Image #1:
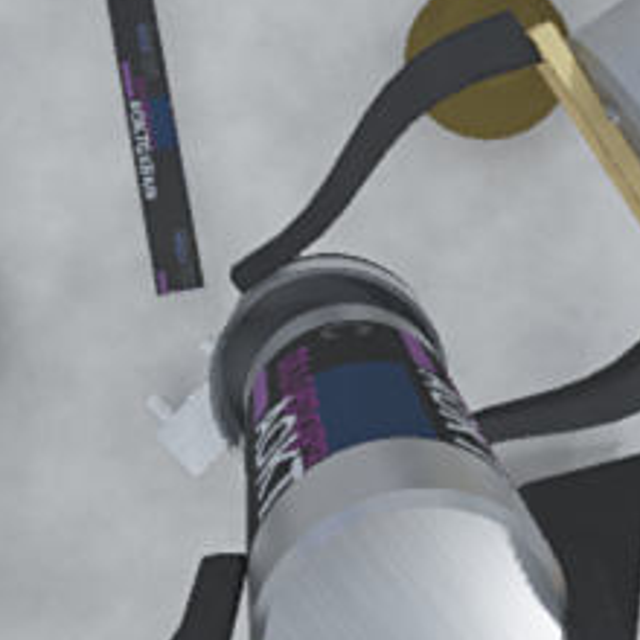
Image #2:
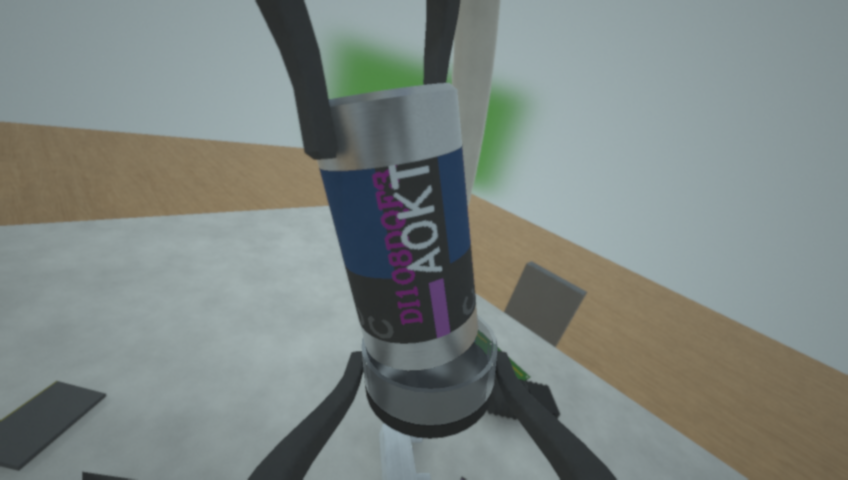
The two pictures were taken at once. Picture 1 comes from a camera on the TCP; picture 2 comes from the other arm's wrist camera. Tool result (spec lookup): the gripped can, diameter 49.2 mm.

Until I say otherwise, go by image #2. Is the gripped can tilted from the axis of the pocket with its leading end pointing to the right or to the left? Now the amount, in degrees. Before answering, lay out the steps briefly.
Leading end at (421, 330)
50 mm back along its center line: (403, 223)
If it were straight, that would be at (421, 222)
The difference has a component of 18.1 px to the left
At about 2.65 px/mm, that's 18.1 / 2.65 = 6.8 mm
Its rear end leans asin(6.8 / 50) = 8° that way, so its leading end points to the right
=> 8° right

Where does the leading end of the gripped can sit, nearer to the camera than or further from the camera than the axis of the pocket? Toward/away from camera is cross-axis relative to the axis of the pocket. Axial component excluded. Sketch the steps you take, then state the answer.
Image #2: leading end at (421, 330), pocket at (429, 338)
Image #1: leading end at (345, 397), pocket at (329, 385)
Let g be the gap along the axis, d the offset away from image #2's camera, and s the offset to the right in image #2
s ≈ -3.4 mm
In image #2 it looks 3.1 mm out along the axis: 0.78 g + 0.63 d + 0.01 s = 3.1
In image #1 it looks 3.7 mm across the axis (right is positive): -0.83 d - 0.55 s = 3.7
Solving: g = 5.8 mm, d = -2.2 mm
=> nearer

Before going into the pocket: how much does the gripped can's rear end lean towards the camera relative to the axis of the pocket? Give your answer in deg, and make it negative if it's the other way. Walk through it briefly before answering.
If it were straight, the gripped can would be seen about 52° from end-on
It's seen about 52° from end-on
Its rear end leans 52 - 52 = 0°
=> 0

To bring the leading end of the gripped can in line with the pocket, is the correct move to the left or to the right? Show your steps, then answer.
Leading end at (421, 330), pocket at (429, 338)
Gap along the axis ≈ 5.9 mm
Pushed straight in, it lands at (421, 341)
Its miss has a component of 7.6 px to the left
Scale that way ≈ 2.24 px/mm
Offset = 7.6 / 2.24 = 3.4 mm
=> right

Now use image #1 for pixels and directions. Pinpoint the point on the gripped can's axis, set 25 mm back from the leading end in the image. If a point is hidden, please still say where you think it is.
(357, 441)

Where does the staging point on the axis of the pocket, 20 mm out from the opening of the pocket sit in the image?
(330, 409)

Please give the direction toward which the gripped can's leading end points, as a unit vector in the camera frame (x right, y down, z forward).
[-0.15, -0.24, 0.96]

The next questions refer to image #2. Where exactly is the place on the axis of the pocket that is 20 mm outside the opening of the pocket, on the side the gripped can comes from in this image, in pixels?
(429, 300)

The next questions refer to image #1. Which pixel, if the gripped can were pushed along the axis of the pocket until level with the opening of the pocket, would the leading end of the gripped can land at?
(344, 390)
